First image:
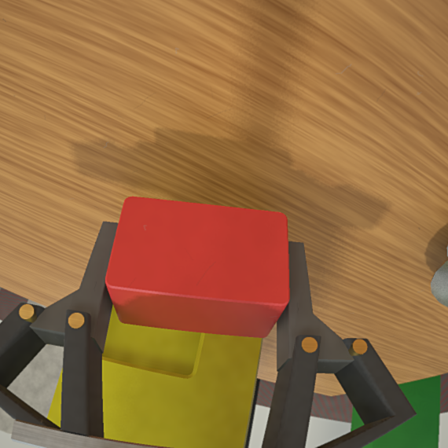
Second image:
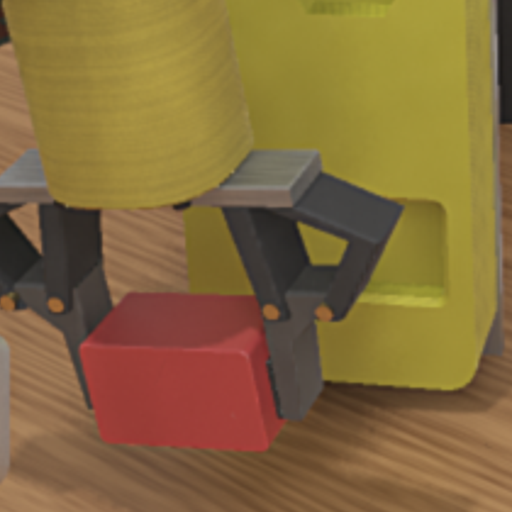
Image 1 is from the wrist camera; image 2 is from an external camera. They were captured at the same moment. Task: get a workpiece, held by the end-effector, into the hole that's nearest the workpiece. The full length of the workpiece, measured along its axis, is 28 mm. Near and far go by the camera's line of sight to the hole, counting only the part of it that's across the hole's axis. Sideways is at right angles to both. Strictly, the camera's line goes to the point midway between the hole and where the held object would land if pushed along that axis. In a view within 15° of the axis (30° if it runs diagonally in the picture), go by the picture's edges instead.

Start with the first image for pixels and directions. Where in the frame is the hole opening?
x=145, y=331
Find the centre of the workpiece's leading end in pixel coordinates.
x=197, y=289
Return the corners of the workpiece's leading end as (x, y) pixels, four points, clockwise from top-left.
x=133, y=244, x=268, y=258, x=267, y=337, x=118, y=321
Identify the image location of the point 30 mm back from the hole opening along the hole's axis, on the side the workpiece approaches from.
x=130, y=307
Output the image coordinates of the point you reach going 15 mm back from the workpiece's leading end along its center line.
x=199, y=269
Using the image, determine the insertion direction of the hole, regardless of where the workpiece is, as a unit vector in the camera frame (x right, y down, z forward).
[0.03, 0.57, 0.82]
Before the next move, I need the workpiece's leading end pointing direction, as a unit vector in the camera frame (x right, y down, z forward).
[-0.09, 0.58, 0.81]
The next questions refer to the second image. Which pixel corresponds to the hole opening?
x=357, y=249
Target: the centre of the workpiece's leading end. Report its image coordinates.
x=215, y=342
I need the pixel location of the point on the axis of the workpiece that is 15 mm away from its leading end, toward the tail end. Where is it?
x=193, y=371
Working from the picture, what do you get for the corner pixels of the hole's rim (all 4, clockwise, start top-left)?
x=270, y=195, x=439, y=206, x=443, y=302, x=277, y=290
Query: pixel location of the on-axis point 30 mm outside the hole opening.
x=332, y=299
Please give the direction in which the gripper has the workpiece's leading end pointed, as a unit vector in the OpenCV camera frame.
[0.31, -0.39, 0.87]
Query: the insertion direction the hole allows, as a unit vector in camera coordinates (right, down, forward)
[0.19, -0.37, 0.91]
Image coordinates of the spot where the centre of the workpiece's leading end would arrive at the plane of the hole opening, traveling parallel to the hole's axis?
x=265, y=254
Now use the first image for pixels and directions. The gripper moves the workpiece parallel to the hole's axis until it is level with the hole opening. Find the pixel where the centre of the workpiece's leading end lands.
x=206, y=335
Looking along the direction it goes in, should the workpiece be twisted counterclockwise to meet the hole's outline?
No.
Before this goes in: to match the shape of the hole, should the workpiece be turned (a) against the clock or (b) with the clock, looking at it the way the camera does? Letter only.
b
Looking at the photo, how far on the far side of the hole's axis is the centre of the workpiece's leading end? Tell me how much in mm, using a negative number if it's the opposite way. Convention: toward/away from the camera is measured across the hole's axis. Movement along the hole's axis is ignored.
-13.3
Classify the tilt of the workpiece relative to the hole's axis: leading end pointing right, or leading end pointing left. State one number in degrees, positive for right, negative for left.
-7
